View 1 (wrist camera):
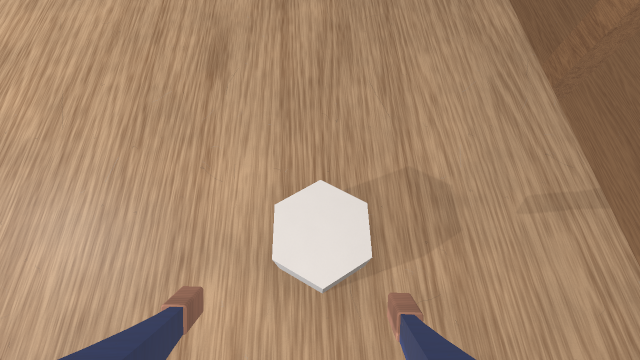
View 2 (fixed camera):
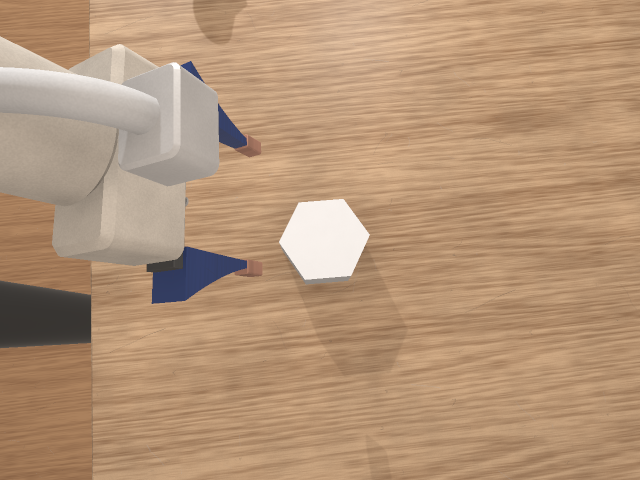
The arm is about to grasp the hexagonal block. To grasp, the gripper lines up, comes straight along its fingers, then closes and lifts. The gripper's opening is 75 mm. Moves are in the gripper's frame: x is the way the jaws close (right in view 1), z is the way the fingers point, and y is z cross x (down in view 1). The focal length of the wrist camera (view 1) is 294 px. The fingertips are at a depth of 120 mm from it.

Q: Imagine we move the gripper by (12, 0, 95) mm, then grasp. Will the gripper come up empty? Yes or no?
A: No

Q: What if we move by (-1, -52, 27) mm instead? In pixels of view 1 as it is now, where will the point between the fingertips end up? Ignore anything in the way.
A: (301, 171)

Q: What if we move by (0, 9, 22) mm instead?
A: (299, 297)
